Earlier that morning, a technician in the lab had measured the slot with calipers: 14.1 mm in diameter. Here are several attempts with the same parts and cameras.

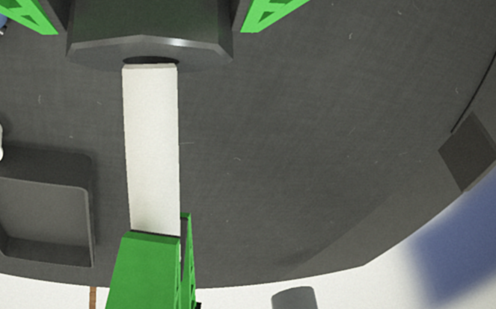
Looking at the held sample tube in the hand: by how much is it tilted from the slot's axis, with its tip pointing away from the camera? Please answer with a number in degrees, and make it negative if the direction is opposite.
-11
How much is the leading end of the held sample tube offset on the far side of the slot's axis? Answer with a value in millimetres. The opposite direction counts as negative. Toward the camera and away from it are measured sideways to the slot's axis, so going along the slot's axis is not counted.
-4
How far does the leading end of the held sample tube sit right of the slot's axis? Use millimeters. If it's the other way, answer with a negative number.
0
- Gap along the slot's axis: 1 mm

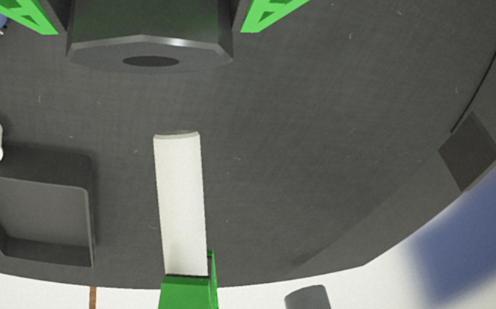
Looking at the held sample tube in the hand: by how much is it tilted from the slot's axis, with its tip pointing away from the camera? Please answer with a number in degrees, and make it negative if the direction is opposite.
-5
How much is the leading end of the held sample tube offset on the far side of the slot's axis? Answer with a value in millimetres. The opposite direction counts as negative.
11
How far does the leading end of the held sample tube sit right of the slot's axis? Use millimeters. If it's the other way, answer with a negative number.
7
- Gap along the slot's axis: 18 mm

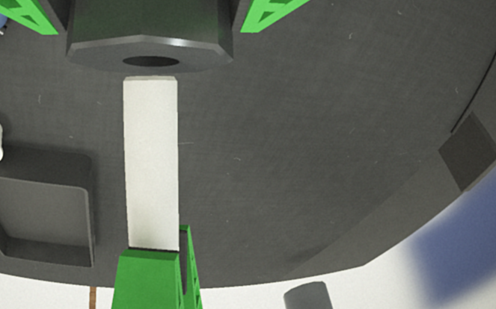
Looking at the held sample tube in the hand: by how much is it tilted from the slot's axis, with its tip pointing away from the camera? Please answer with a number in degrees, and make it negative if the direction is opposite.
-6
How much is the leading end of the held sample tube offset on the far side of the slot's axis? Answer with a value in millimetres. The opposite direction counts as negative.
-2
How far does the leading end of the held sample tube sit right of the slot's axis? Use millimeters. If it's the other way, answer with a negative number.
0
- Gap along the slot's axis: 4 mm

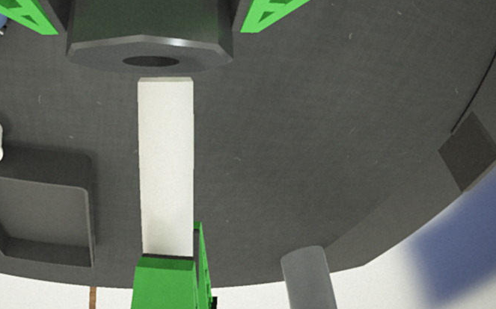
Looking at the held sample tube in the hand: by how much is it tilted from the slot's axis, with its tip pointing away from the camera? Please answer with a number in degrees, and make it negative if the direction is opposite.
-8
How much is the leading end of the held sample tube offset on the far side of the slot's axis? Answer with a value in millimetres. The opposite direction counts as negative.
-5
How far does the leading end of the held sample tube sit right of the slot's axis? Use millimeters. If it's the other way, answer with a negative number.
3
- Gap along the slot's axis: 5 mm
